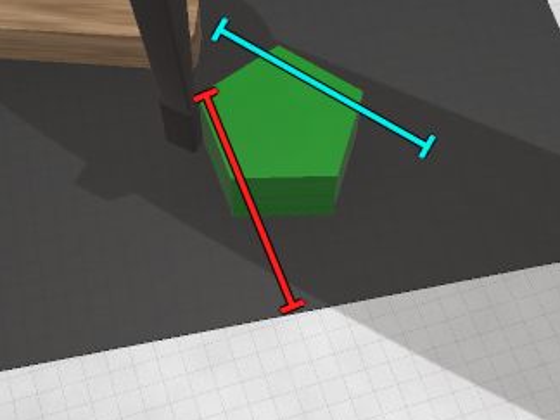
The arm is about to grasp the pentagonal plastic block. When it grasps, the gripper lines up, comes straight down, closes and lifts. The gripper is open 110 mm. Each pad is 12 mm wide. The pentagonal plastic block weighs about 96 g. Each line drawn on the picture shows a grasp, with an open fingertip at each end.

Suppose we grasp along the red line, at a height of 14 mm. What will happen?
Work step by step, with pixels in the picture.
Open fingertips: [205, 94] and [292, 306]
Way in: clear.
The fingers overlap it by 19 mm from their tips.
Width at the pads: 48 mm
Once gripped, the pads press on it about 20° from head-on.
Weight: about 96 g
Center of mass: [280, 137], 23 mm horizontally from the middle of where it's gripped
The pads can hold that.
Answer: It's held firmly, and lifts cleanly.
